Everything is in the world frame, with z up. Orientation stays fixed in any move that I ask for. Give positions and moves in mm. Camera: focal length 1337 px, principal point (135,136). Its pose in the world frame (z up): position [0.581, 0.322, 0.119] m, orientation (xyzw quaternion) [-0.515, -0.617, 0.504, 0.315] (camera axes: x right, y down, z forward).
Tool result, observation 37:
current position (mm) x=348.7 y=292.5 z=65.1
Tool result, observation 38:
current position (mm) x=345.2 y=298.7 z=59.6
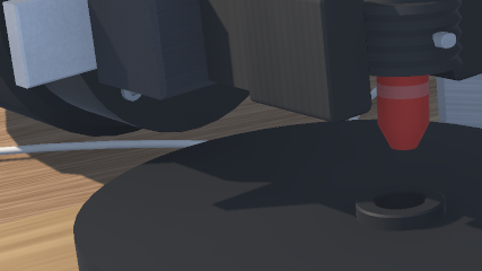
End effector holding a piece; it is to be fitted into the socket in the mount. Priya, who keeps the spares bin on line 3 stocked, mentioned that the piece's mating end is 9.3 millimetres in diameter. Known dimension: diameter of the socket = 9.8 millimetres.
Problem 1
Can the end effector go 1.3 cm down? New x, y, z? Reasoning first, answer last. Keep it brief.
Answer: Now at x=345.2 y=298.7 z=59.6
Move by x=0.0 y=0.0 z=-13.0
x: 345.2 + 0.0 = 345.2
y: 298.7 + 0.0 = 298.7
z: 59.6 - 13.0 = 46.6
Answer: x=345.2 y=298.7 z=46.6
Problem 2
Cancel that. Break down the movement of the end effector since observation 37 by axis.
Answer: x=-3.5 y=6.2 z=-5.5
